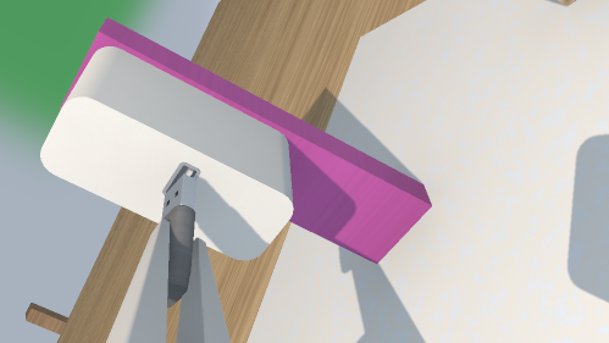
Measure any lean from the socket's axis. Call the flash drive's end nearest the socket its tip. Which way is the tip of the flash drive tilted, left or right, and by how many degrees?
Left, 4 degrees
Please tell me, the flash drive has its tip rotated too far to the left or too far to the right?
Too far to the left.
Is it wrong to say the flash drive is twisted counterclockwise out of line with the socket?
Yes
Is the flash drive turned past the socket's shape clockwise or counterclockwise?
clockwise
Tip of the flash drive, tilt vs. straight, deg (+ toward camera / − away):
12°
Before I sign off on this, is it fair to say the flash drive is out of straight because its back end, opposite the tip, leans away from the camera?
Yes
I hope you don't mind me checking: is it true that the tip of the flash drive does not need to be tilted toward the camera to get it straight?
Yes
